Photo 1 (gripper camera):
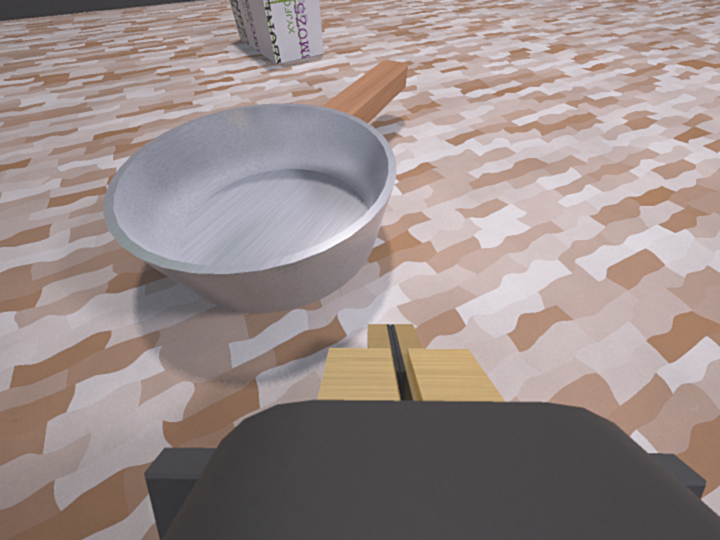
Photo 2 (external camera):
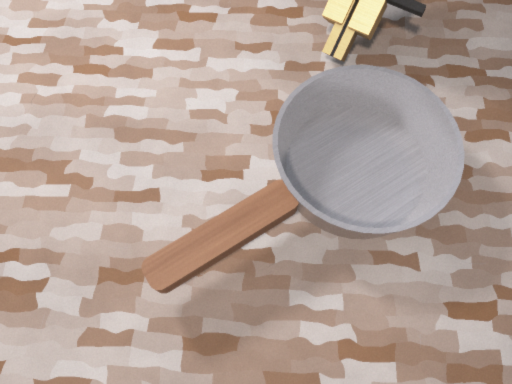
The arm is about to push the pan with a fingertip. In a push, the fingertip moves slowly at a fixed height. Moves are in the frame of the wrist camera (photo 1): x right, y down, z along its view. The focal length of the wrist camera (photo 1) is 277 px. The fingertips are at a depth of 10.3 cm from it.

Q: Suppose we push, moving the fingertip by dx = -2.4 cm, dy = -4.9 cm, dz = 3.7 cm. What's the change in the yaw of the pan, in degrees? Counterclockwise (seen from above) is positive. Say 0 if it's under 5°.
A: 6
